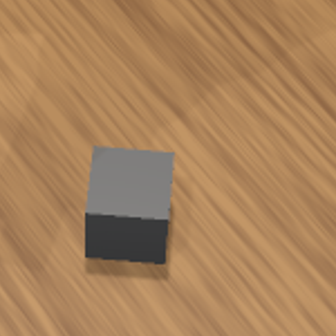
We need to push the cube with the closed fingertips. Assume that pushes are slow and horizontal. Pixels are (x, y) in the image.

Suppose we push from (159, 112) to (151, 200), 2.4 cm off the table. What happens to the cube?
It slides, and turns clockwise by about 25° (seen from above).
